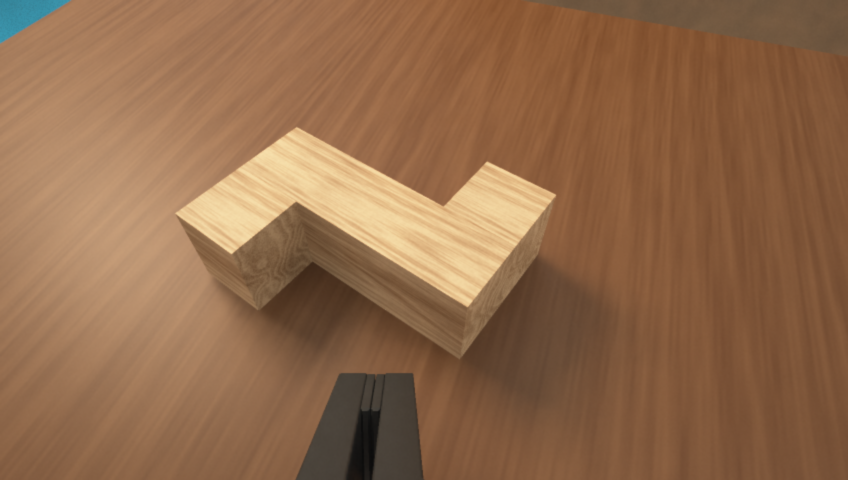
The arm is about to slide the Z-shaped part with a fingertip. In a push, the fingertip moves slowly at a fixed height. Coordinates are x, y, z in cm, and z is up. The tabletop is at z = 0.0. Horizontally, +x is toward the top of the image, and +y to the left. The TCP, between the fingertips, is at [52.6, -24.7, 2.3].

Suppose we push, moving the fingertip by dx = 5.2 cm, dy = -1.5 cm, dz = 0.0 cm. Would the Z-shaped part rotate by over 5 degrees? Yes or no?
Yes

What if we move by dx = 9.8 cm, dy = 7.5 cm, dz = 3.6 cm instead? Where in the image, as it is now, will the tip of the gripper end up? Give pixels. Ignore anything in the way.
[149, 58]

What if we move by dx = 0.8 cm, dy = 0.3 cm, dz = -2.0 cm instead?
[372, 405]

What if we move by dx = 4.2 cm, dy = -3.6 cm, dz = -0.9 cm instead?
[501, 287]

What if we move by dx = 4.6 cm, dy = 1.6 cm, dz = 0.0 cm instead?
[332, 258]

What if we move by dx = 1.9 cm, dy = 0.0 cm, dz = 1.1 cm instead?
[378, 318]
